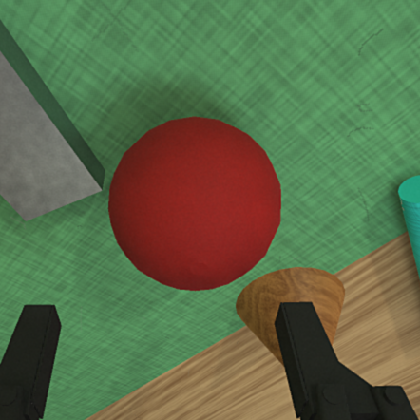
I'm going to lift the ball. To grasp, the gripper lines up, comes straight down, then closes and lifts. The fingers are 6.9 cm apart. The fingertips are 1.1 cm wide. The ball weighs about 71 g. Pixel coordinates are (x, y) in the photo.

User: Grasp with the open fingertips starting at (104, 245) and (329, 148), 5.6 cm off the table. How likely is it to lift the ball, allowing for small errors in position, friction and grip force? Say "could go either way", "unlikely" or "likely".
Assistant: unlikely
